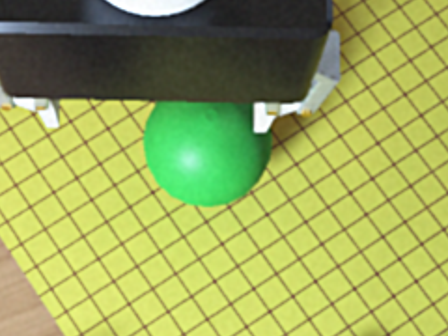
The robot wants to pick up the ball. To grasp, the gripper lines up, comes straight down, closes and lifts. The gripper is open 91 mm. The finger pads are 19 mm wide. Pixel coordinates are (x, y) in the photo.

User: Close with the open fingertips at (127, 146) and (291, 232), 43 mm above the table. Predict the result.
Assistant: It slips out as the fingers close.
